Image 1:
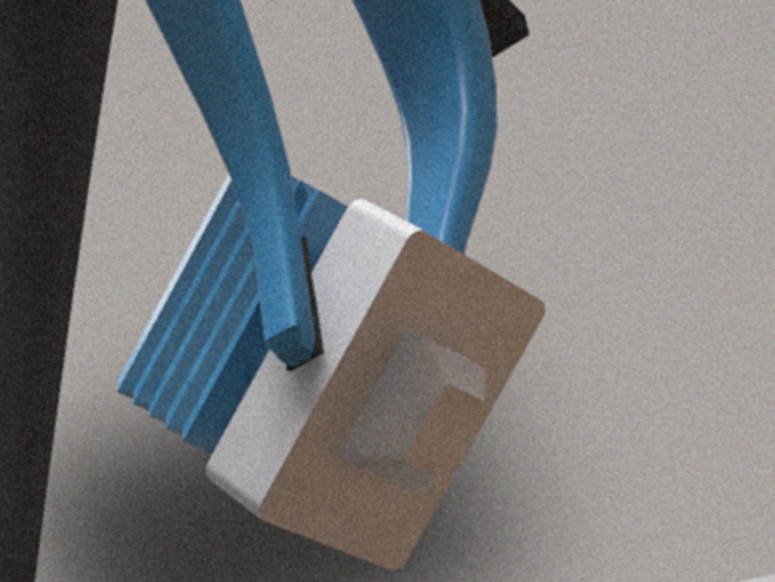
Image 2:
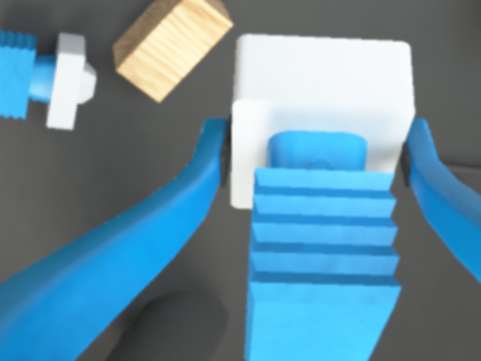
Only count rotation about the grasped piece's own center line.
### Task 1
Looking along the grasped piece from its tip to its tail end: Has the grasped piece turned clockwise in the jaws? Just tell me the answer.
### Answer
no
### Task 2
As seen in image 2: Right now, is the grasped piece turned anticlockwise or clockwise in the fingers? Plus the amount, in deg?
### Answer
5° clockwise
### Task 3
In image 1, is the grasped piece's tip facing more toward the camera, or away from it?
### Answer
toward
